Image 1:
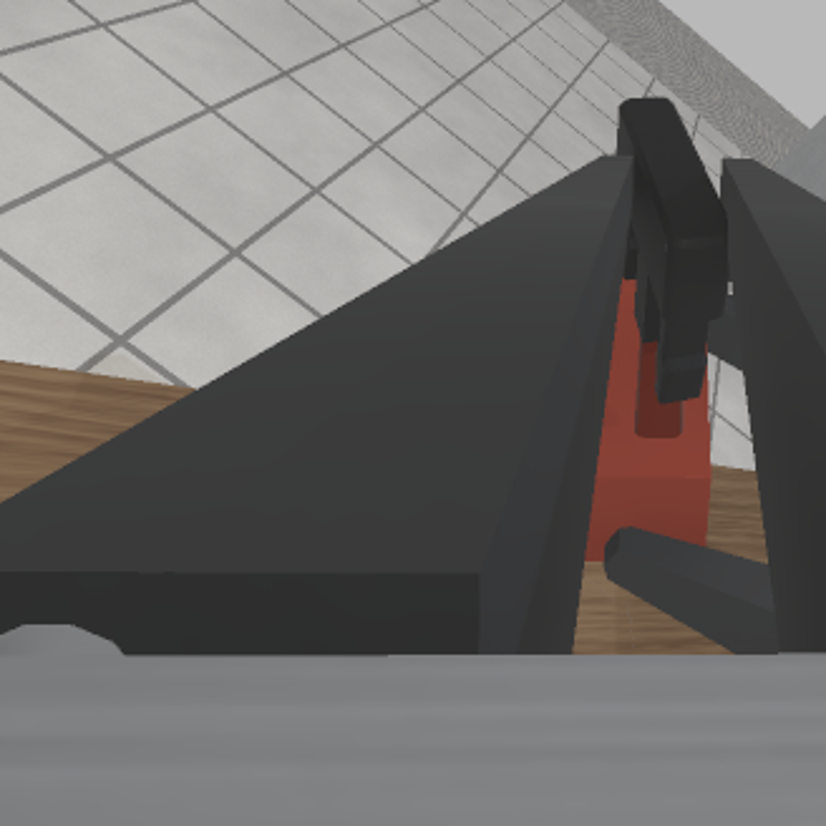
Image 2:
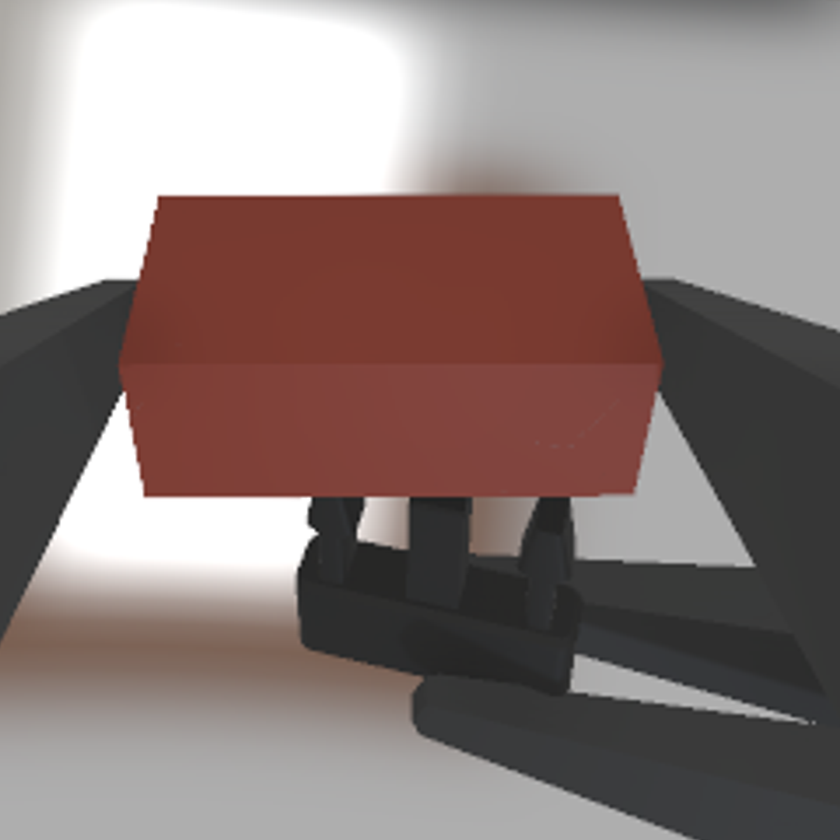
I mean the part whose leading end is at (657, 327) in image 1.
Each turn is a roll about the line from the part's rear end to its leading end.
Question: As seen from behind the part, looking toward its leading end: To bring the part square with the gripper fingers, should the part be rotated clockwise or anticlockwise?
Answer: clockwise
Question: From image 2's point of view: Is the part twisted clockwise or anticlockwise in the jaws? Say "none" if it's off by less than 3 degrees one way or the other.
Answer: clockwise
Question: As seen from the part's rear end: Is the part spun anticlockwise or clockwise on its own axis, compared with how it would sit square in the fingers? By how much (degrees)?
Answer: 15 degrees anticlockwise
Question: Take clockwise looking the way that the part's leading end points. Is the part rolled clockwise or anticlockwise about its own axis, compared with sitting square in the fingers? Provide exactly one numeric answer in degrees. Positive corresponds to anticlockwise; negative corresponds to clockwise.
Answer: 15
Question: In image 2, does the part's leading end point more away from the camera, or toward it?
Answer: toward
